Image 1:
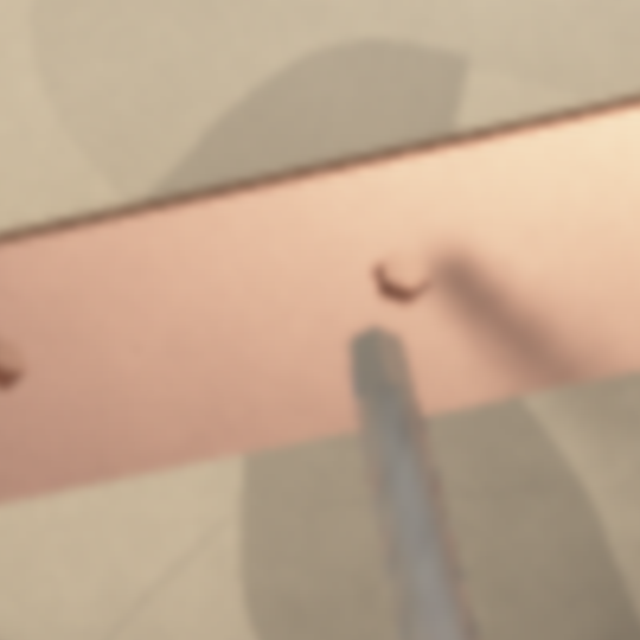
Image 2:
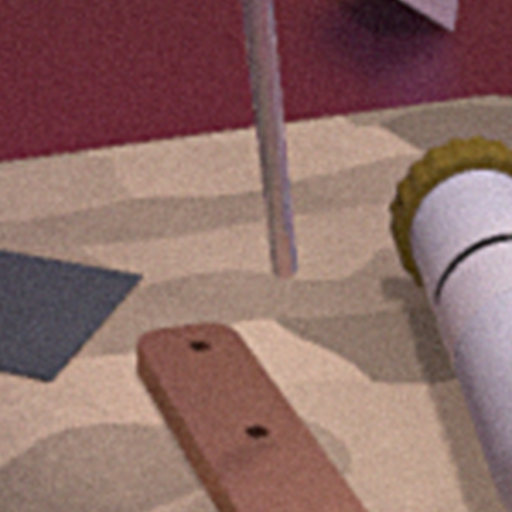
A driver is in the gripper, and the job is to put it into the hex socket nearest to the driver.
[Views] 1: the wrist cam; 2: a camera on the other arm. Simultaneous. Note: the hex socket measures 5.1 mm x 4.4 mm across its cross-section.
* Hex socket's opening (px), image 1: (400, 277)
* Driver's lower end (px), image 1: (374, 351)
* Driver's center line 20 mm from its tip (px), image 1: (404, 481)
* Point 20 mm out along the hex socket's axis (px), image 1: (374, 337)
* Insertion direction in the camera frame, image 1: [-0.01, -0.27, 0.96]
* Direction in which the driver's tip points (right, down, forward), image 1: [-0.21, -0.44, 0.87]
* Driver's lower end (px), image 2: (285, 272)
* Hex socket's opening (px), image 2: (256, 431)
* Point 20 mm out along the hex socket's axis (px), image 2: (263, 337)
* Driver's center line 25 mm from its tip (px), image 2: (272, 150)
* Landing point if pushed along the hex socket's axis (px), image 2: (271, 435)
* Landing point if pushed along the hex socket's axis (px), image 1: (419, 246)
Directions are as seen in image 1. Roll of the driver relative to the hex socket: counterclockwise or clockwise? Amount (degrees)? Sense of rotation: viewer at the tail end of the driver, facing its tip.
Hard to tell from this view: probably between 20° clockwise and 9° counterclockwise. I'd look again from closer, or from another side.
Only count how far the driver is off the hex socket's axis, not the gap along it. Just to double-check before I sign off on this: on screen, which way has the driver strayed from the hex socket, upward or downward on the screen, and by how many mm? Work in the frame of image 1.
Upward, 2.7 mm
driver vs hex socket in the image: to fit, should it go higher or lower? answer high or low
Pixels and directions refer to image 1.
low
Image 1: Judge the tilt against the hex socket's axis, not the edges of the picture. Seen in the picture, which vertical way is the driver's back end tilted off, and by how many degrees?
Down, 11°
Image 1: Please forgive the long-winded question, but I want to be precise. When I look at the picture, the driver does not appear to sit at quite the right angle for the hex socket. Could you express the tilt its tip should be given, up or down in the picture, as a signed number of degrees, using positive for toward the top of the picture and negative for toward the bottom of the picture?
-11°
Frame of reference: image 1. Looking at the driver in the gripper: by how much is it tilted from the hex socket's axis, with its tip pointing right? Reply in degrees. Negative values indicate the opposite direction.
-12
